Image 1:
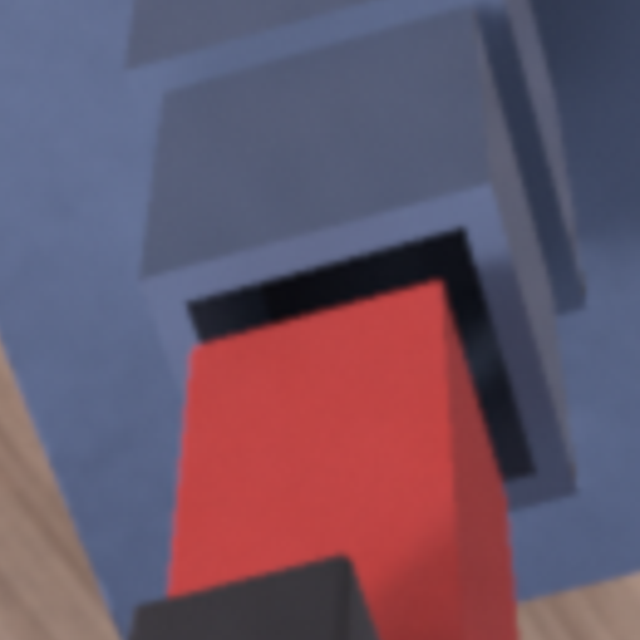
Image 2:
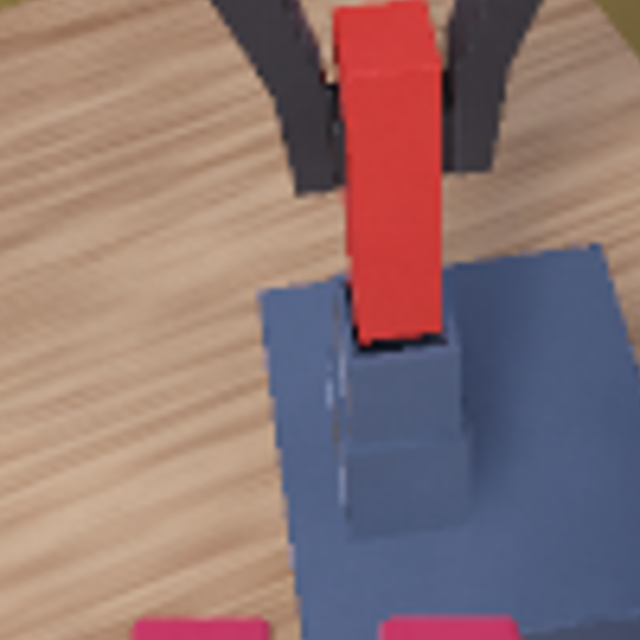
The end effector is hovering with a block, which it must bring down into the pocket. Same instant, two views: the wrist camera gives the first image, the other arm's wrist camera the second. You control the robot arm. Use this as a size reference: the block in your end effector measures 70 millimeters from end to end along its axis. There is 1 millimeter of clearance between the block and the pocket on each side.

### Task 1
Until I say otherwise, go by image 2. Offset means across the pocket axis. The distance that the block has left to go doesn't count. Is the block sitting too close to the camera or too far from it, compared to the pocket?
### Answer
Too close
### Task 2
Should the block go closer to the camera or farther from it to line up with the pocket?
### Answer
Farther
